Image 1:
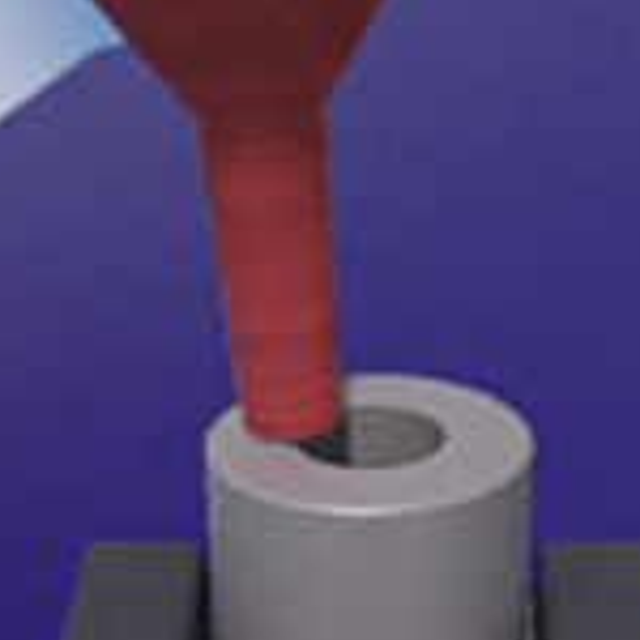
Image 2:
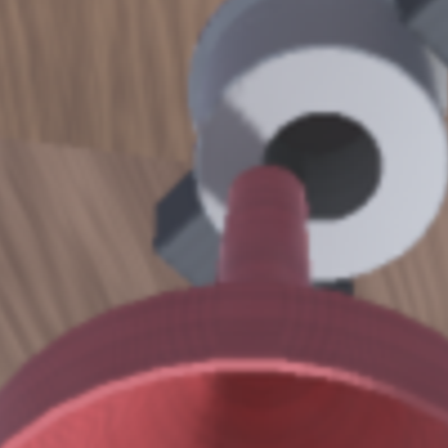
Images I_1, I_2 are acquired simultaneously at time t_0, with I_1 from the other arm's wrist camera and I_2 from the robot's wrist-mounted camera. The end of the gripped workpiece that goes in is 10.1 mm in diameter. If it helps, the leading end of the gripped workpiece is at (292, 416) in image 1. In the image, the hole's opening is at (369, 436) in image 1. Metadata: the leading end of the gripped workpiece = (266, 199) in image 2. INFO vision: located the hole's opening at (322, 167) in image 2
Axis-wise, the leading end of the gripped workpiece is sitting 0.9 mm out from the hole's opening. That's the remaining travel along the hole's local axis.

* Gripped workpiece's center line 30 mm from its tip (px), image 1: (253, 53)
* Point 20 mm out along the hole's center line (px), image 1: (367, 197)
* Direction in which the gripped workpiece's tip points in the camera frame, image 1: [0.07, 0.88, 0.47]
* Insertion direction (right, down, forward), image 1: [0.00, 0.90, 0.43]
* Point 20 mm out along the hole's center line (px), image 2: (327, 254)
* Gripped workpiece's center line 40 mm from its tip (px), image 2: (258, 427)
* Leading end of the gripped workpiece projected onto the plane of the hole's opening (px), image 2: (266, 195)
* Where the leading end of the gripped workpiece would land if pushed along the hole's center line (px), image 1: (292, 427)
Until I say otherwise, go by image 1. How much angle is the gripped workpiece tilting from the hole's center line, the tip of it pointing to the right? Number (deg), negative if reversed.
4
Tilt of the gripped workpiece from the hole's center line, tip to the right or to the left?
Right
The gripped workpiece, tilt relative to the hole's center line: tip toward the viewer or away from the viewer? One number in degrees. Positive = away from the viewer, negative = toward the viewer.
2
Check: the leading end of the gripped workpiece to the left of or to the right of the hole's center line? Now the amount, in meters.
Left, 0.0063 m
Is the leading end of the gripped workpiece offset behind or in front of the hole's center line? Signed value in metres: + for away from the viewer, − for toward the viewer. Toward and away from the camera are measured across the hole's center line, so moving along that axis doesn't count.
0.0021
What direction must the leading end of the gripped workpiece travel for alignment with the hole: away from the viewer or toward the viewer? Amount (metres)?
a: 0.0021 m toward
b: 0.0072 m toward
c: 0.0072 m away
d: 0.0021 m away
a
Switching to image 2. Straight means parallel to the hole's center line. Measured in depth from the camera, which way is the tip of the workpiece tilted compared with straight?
Toward the camera
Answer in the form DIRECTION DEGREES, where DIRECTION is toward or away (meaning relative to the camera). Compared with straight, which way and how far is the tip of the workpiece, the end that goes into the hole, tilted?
toward 5
